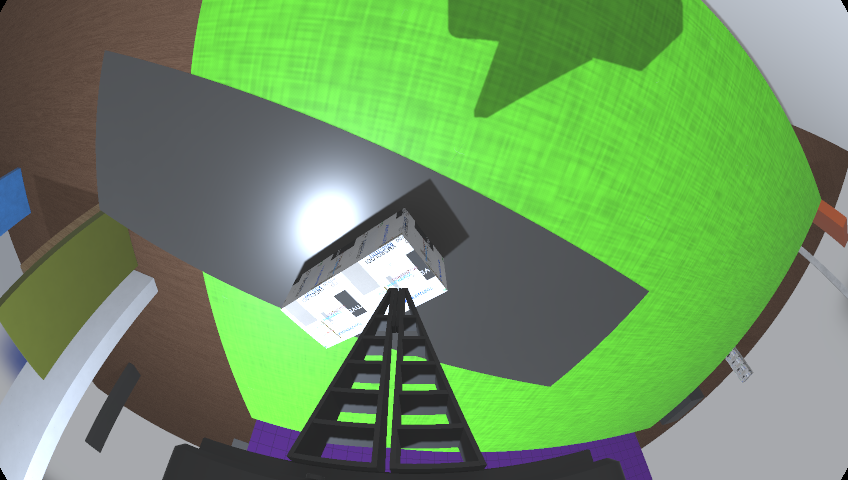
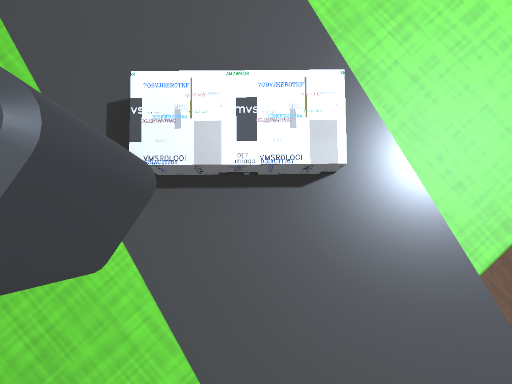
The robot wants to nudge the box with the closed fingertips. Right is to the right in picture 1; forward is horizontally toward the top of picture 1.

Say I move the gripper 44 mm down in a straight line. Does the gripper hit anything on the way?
No.
